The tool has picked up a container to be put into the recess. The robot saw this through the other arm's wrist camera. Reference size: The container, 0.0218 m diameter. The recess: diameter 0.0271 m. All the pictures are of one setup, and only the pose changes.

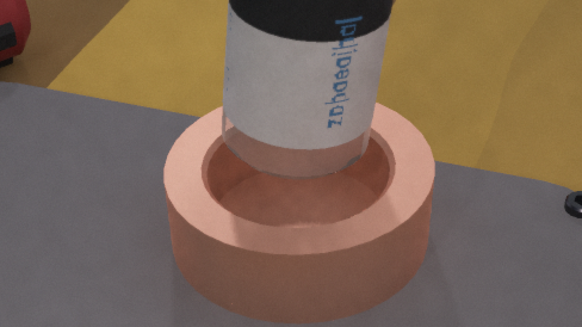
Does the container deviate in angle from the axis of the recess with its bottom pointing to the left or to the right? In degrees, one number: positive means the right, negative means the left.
-6
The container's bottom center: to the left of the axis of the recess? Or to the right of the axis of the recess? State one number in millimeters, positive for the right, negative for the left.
-1
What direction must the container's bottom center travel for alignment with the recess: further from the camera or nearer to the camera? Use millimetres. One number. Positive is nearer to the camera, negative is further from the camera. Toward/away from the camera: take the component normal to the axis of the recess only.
3
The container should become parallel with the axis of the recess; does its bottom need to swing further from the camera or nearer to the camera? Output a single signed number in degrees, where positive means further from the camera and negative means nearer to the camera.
2
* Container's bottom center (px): (293, 143)
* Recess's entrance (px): (297, 165)
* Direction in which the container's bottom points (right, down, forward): [-0.03, 0.71, 0.70]
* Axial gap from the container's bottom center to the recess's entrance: 1 mm

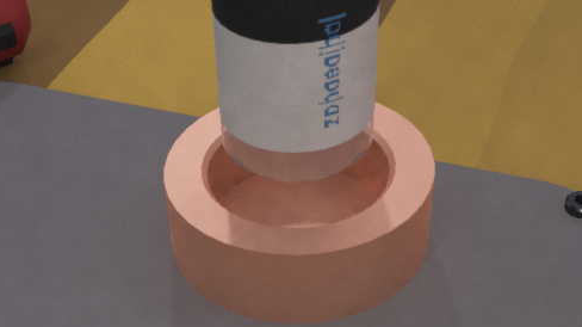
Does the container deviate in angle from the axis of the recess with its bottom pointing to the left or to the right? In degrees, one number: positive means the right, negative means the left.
0
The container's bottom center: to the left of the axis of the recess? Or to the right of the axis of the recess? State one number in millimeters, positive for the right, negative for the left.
0
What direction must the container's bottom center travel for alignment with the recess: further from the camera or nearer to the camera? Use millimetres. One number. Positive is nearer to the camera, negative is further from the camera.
0
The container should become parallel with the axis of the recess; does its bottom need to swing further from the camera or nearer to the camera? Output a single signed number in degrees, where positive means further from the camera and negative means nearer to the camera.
0
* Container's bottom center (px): (297, 144)
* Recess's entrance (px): (297, 165)
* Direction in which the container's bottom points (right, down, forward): [0.08, 0.70, 0.71]
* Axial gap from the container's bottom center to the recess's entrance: 4 mm
